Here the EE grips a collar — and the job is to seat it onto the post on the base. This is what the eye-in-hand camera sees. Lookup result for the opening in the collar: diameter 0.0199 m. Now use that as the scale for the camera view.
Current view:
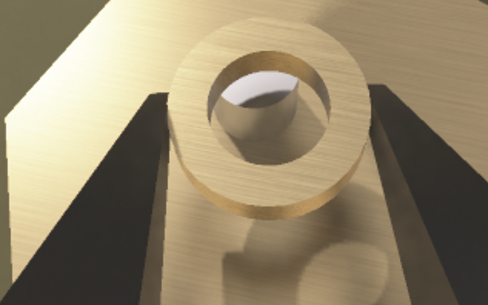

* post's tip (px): [254, 66]
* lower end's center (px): [269, 124]
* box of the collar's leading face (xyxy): [173, 38, 366, 220]
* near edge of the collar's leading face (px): [269, 220]
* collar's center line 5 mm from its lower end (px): [268, 113]
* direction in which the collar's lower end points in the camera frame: [0.04, 0.47, 0.88]
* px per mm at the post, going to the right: 5.4
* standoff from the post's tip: 0.8 cm
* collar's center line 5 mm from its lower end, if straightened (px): [269, 113]
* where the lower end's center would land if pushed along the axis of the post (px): [268, 142]
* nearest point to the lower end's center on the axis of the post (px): [254, 46]

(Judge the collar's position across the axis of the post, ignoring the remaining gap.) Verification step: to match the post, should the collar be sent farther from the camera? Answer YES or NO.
YES

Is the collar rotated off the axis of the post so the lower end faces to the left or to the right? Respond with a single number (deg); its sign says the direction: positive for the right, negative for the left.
1.0

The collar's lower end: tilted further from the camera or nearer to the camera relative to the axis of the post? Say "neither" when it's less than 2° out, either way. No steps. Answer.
neither
